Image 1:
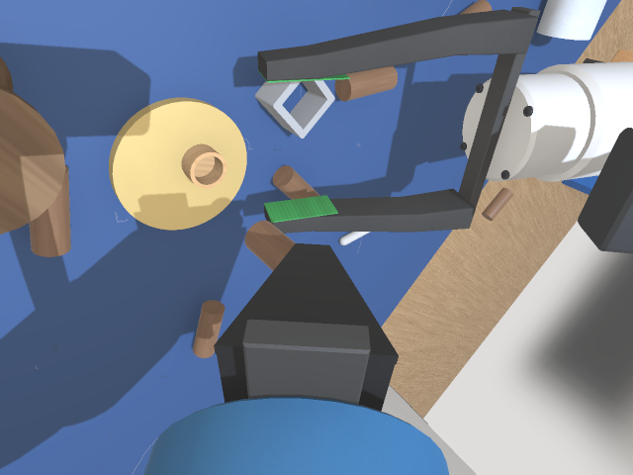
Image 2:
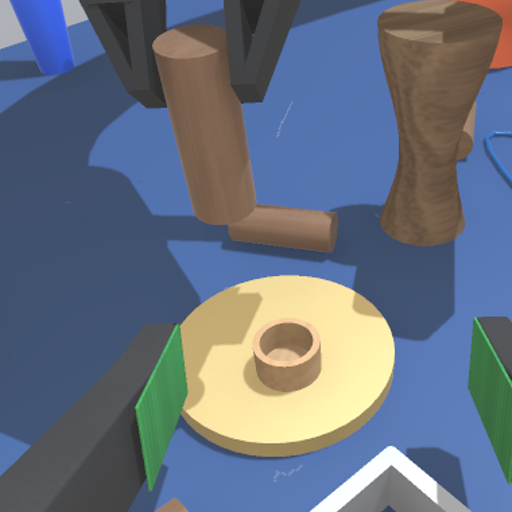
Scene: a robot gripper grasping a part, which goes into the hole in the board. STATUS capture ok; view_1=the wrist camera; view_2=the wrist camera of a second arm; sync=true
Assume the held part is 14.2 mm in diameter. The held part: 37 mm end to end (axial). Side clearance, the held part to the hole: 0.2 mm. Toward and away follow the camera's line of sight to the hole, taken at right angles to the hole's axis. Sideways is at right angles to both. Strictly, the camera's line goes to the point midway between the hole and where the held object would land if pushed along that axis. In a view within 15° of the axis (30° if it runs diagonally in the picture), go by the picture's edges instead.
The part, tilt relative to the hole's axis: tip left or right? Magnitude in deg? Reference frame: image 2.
right, 1 degree
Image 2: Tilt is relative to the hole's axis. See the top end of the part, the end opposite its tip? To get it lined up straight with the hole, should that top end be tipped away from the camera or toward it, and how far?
Away from the camera, 3 degrees.
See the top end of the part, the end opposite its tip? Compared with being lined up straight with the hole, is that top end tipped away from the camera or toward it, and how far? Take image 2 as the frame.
Toward the camera, 3 degrees.
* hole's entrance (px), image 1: (209, 170)
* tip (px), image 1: (259, 235)
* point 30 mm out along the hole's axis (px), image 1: (240, 199)
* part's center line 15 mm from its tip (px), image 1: (280, 253)
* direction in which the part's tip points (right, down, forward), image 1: [-0.65, -0.49, 0.58]
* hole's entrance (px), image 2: (286, 341)
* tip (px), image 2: (224, 204)
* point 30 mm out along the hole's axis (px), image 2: (276, 253)
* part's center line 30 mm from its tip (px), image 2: (199, 75)
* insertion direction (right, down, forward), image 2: [0.04, 0.73, 0.68]
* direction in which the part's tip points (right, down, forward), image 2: [0.05, 0.69, 0.73]
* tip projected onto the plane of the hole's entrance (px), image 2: (248, 343)
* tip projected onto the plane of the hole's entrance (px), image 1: (212, 189)
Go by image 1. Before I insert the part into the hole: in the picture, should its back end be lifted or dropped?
Dropped
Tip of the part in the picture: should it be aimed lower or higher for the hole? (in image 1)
higher
